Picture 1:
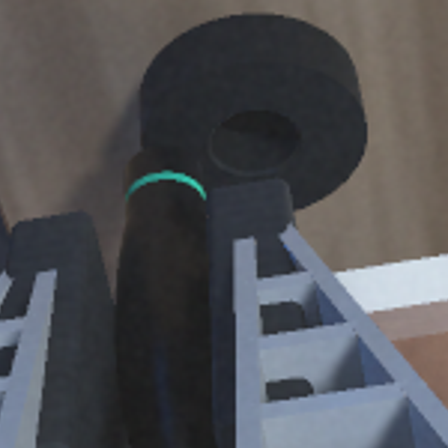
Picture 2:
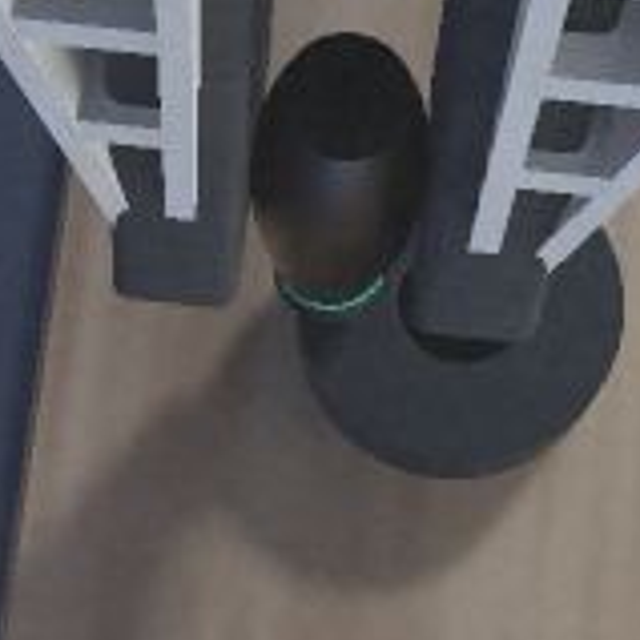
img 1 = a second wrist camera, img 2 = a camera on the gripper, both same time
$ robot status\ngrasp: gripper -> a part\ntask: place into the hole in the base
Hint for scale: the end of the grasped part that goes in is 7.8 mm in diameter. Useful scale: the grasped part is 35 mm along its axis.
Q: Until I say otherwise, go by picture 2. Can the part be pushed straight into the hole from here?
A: Not yet. Move the part 0.0095 m right. Then push it straight in.
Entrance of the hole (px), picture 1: (254, 143)
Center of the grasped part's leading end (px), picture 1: (162, 170)
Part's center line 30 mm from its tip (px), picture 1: (179, 424)
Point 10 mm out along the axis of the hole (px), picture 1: (264, 218)
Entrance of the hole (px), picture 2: (460, 300)
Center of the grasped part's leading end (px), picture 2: (328, 267)
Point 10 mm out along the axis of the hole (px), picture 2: (474, 262)
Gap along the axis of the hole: 0.0022 m
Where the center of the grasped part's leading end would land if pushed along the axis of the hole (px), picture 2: (327, 276)
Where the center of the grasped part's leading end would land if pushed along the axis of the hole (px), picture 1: (161, 154)
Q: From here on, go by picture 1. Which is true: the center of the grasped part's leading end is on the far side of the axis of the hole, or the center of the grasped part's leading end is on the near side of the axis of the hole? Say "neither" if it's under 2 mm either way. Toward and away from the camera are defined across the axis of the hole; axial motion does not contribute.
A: neither
